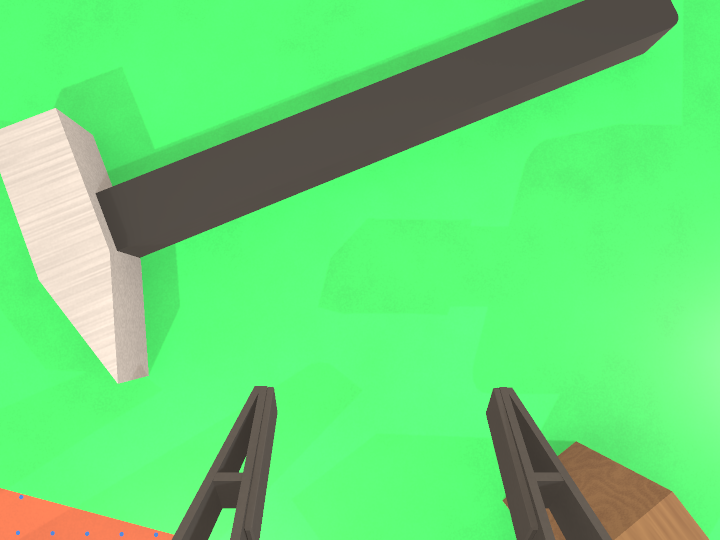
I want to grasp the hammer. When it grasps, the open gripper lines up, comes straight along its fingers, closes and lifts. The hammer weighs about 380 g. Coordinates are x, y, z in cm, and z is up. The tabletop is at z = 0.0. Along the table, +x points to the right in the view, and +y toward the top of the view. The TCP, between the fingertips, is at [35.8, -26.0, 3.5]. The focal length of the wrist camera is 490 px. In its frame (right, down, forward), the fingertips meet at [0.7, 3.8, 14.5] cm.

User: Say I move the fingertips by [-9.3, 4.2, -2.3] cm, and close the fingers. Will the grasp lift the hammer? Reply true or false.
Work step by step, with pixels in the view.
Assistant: Open fingertips: [19, 265] and [202, 267]
Their height above the table: 1.2 cm
Way in: clear.
The fingers overlap it by 2.3 cm from their tips.
Width at the pads: 2.9 cm
Once gripped, the pads press on it about 10° from head-on.
Weight: about 380 g
Center of mass: [123, 214]
The pads can hold that.
Answer: true

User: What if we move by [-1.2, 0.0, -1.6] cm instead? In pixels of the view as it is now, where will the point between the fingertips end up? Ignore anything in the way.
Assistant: [342, 392]

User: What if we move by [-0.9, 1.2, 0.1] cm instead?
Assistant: [354, 360]

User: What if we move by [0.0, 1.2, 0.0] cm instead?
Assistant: [382, 358]

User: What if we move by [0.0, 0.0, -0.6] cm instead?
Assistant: [381, 396]
